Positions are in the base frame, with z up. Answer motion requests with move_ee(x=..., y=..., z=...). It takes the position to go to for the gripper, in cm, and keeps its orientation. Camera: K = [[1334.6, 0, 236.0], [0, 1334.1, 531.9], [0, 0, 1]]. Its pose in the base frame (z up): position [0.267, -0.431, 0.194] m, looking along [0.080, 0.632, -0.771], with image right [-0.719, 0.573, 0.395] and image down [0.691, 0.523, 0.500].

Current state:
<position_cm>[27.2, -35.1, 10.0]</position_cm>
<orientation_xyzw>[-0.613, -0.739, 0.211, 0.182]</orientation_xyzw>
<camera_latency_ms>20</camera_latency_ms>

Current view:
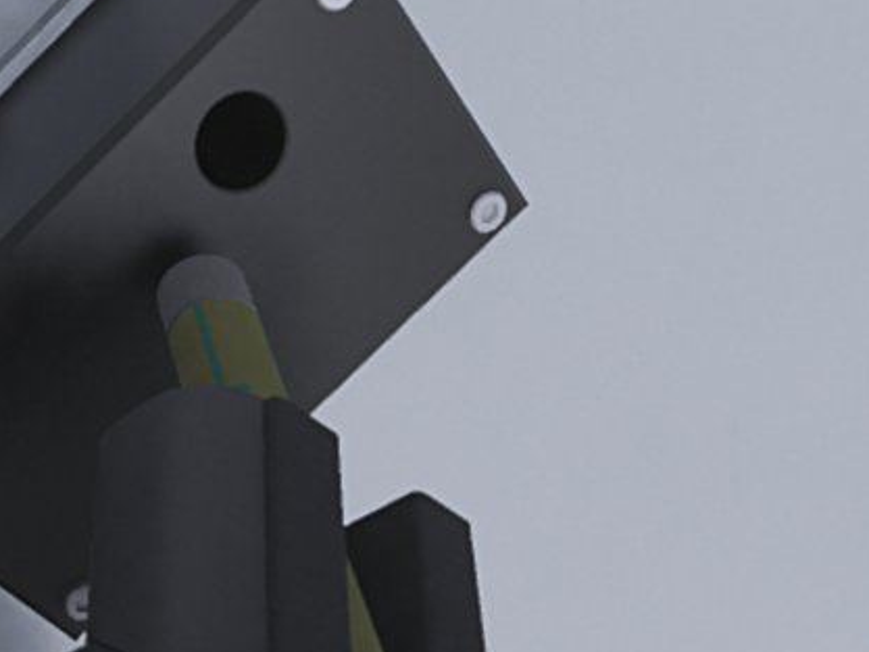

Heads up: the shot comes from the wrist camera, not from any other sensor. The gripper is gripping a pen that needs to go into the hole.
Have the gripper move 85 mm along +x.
move_ee(x=35.7, y=-35.1, z=10.0)
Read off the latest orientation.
[-0.613, -0.739, 0.211, 0.182]
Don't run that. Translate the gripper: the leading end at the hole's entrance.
move_ee(x=25.8, y=-35.7, z=9.4)
